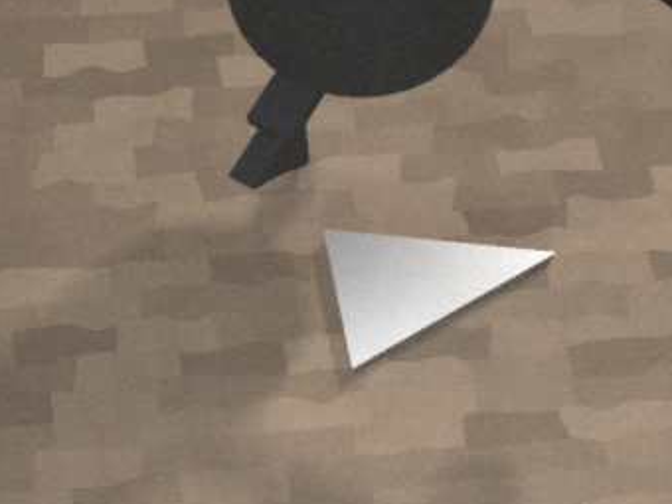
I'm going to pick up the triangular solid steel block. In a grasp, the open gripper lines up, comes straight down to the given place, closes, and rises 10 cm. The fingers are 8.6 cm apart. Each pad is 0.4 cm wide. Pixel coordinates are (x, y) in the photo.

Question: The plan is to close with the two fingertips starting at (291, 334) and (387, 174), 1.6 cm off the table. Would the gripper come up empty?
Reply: Yes
